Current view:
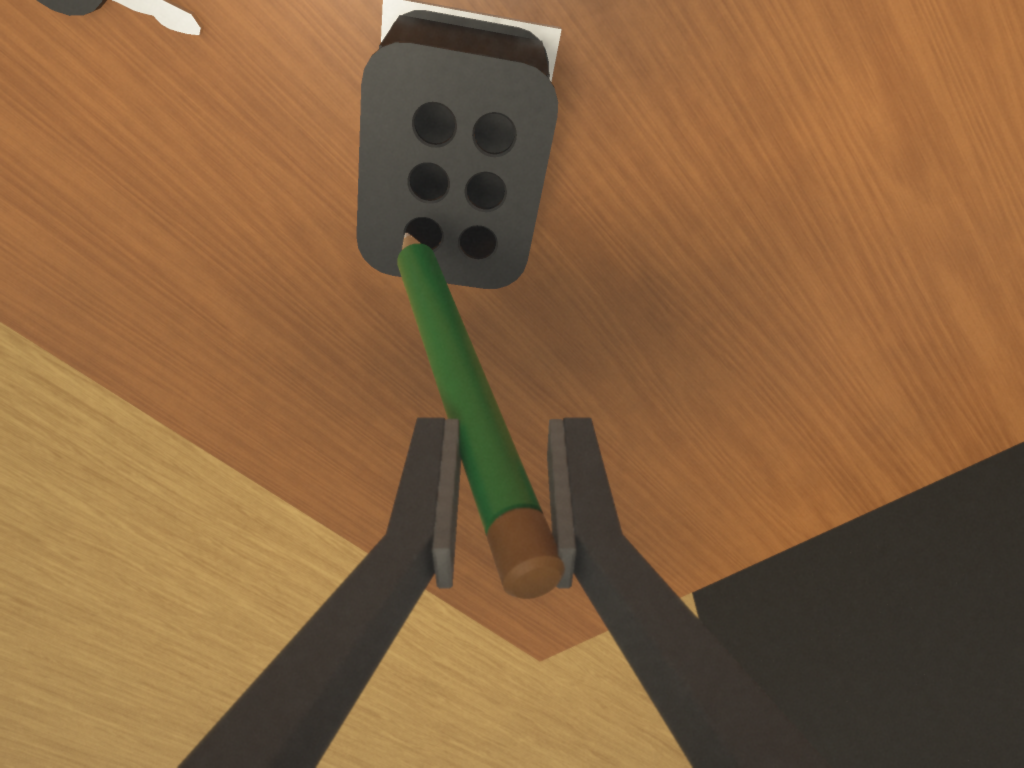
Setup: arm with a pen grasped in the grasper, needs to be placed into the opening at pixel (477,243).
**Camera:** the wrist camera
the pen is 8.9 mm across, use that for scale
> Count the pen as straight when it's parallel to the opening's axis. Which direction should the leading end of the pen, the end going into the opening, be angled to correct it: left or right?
right
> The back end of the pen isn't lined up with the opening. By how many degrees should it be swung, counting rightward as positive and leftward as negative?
-16°
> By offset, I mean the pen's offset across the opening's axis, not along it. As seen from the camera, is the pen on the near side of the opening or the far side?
near
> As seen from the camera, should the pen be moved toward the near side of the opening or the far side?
far
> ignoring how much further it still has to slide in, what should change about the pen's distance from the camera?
make it farther
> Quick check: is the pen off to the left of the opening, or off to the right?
It's off to the left.
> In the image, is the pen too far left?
Yes
